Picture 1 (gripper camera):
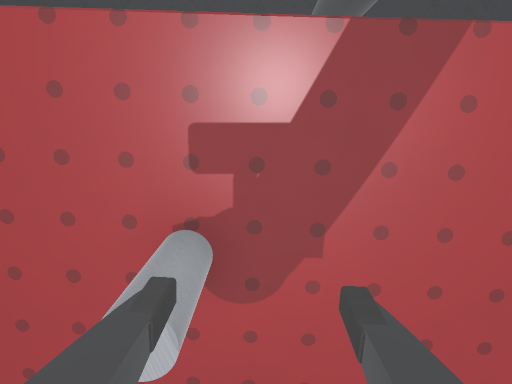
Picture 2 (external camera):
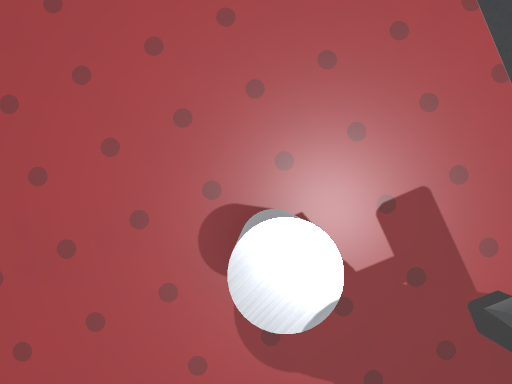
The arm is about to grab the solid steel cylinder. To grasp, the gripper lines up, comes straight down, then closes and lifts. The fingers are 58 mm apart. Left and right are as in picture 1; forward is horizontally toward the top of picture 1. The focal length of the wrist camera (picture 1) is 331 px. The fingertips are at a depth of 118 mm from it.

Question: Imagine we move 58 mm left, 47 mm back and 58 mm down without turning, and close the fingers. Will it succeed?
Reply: Yes.

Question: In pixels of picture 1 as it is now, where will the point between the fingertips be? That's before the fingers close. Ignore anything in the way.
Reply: (157, 314)

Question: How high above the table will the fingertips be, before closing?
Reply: 80 mm

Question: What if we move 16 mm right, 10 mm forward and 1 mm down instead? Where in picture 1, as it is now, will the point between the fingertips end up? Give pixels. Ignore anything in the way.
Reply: (304, 267)

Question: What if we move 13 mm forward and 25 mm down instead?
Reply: (259, 235)
